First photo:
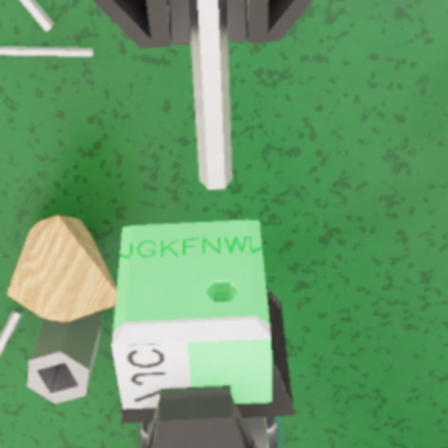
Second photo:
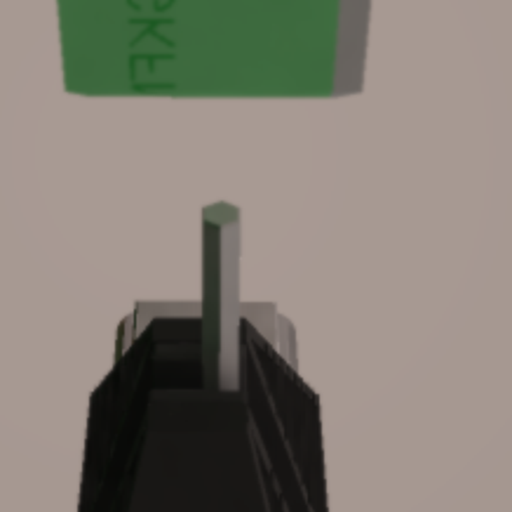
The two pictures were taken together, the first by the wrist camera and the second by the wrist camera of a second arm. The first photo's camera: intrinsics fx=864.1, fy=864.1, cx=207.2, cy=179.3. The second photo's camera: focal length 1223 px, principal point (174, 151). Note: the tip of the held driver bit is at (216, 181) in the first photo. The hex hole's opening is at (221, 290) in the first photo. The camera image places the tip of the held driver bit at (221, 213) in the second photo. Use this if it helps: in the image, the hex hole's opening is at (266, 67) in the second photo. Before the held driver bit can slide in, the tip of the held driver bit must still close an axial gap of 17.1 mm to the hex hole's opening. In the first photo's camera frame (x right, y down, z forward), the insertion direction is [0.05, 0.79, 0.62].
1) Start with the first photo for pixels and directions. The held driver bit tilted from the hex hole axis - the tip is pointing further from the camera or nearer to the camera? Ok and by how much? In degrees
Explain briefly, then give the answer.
If it were straight, the held driver bit would be seen about 52° from end-on
It's seen about 52° from end-on
Its back end leans 52 - 52 = 0°
Final answer: 0 deg
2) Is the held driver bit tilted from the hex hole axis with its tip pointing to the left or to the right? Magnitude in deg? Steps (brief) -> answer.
Tip at (216, 181)
20 mm back along its center line: (209, 52)
If it were straight, that would be at (208, 52)
The difference has a component of 1.1 px to the right
At about 8.22 px/mm, that's 1.1 / 8.22 = 0.1 mm
Its back end leans asin(0.1 / 20) = 0° that way
Final answer: 0 deg
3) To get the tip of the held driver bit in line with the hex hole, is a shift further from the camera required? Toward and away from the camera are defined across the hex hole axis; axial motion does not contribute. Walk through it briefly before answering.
The first photo: tip at (216, 181), hex hole at (221, 290)
The second photo: tip at (221, 213), hex hole at (266, 67)
Let g be the gap along the axis, d the offset away from the first photo's camera, and s the offset to the right in the first photo
s ≈ 0.1 mm
In the first photo it looks 14.8 mm out along the axis: 0.7 g + 0.71 d = 14.8
In the second photo it looks -3.9 mm across the axis (right is positive): -1.0 d + 0.04 s = -3.9
Solving: g = 17.2 mm, d = 3.9 mm
Final answer: no
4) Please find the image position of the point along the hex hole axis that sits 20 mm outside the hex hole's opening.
(215, 182)
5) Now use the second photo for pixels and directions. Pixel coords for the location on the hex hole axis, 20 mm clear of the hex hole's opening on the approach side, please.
(260, 235)
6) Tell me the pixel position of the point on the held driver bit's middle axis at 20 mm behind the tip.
(220, 355)
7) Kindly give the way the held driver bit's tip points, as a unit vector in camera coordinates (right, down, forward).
[-0.02, -0.79, -0.61]
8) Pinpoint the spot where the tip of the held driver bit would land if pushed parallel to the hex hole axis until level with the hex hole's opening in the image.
(222, 67)
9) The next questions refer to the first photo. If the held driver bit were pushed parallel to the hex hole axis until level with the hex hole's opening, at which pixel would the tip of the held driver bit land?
(221, 271)
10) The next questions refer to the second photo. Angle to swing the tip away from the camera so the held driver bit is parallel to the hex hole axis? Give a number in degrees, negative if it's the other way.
0
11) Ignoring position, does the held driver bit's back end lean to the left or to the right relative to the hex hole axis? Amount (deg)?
0 deg
